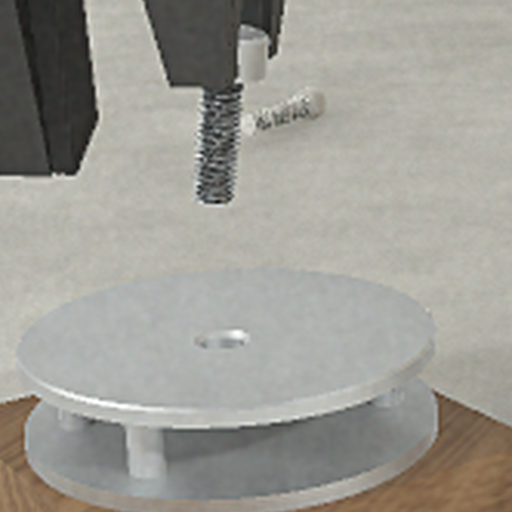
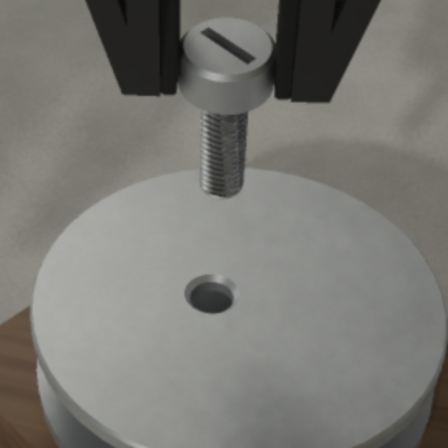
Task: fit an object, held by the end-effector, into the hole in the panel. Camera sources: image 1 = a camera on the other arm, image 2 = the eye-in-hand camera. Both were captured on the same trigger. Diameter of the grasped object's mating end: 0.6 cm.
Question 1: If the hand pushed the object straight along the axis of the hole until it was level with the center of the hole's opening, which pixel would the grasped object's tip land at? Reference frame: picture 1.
(221, 337)

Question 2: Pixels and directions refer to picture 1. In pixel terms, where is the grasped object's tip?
(212, 199)

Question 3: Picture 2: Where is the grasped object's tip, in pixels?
(221, 183)

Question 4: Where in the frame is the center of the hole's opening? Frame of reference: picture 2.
(212, 293)

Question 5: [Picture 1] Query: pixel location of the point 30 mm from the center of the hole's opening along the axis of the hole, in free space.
(209, 131)

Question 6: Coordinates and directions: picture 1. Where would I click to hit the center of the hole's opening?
(222, 339)

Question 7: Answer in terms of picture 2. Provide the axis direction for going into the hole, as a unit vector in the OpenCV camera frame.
[0.00, 0.79, 0.62]

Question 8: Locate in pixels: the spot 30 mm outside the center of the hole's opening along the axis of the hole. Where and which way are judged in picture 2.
(218, 125)

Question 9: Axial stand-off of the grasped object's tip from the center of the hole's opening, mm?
20.2 mm

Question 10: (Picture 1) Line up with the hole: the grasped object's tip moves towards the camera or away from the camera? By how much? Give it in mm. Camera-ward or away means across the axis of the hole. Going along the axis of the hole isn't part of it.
towards, 0.7 mm

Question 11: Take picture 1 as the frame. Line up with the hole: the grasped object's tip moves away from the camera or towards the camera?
towards

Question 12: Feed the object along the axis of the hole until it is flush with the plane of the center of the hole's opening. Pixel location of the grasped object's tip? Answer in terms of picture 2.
(216, 291)

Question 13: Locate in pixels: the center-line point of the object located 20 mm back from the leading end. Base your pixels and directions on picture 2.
(226, 69)

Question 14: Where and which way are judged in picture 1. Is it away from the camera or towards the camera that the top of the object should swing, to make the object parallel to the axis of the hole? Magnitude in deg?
away, 3°

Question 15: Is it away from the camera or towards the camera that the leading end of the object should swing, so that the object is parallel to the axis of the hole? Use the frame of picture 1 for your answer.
towards

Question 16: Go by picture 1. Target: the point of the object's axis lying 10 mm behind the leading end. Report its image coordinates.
(218, 130)

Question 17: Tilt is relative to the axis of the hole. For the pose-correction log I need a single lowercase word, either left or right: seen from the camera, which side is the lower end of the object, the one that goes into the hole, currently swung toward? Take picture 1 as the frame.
left
